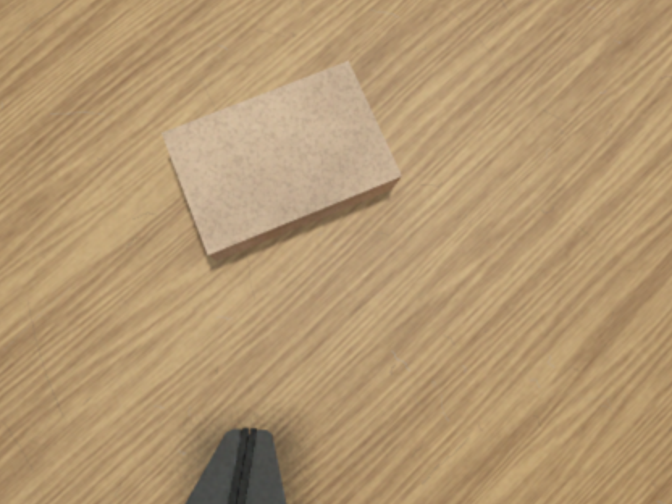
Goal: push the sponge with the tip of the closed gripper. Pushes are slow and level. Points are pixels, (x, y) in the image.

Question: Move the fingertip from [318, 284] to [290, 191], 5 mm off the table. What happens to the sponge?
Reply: It slides along with almost no turn.
